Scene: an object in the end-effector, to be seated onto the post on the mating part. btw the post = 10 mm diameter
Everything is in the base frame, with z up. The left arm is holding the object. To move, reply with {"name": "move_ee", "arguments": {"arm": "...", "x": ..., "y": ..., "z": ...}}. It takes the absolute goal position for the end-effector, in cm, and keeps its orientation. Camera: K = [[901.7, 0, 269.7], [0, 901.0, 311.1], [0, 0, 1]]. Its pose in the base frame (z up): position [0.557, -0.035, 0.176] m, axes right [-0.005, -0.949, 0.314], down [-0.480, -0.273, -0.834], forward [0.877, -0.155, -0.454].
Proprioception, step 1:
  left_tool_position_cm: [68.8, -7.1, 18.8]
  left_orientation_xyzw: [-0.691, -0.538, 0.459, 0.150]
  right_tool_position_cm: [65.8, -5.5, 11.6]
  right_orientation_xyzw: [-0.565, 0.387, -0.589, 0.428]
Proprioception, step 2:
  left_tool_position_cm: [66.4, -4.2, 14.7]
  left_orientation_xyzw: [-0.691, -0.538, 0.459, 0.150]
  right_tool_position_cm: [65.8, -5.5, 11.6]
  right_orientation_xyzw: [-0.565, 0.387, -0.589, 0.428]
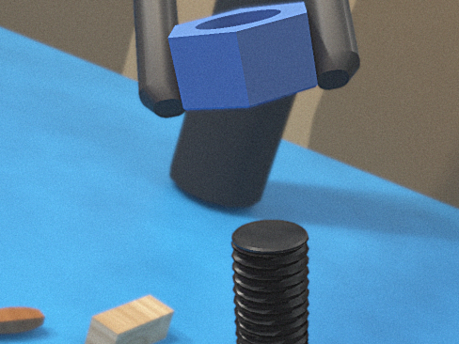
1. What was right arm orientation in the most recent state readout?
[-0.565, 0.387, -0.589, 0.428]
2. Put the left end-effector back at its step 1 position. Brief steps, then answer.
Now at [66.4, -4.2, 14.7]
Move by [2.4, -2.9, 4.1]
x: 66.4 + 2.4 = 68.8
y: -4.2 - 2.9 = -7.1
z: 14.7 + 4.1 = 18.8
Answer: {"name": "move_ee", "arguments": {"arm": "left", "x": 68.8, "y": -7.1, "z": 18.8}}
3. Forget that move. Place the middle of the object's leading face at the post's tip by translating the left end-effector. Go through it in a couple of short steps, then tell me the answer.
Now at [66.4, -4.2, 14.7]
Move by [-0.6, -0.7, -1.5]
x: 66.4 - 0.6 = 65.8
y: -4.2 - 0.7 = -4.9
z: 14.7 - 1.5 = 13.2
Answer: {"name": "move_ee", "arguments": {"arm": "left", "x": 65.8, "y": -4.9, "z": 13.2}}
